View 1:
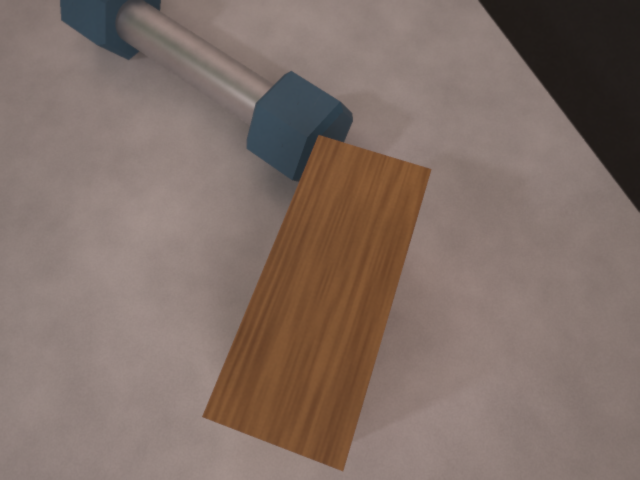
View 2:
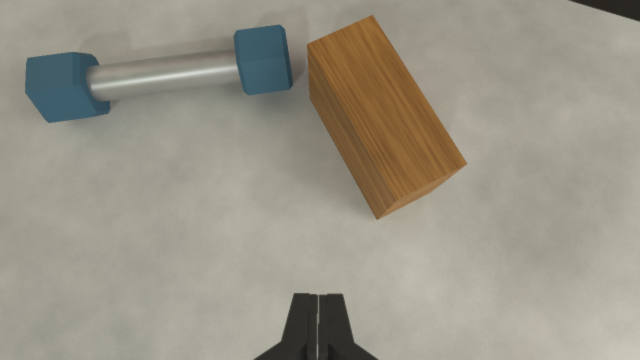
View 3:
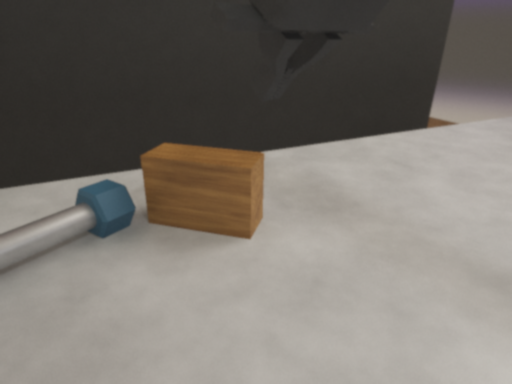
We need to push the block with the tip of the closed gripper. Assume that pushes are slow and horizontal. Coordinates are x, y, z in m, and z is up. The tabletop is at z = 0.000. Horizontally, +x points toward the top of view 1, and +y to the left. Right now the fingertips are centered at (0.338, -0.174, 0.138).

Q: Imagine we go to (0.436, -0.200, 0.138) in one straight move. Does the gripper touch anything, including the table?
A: No.
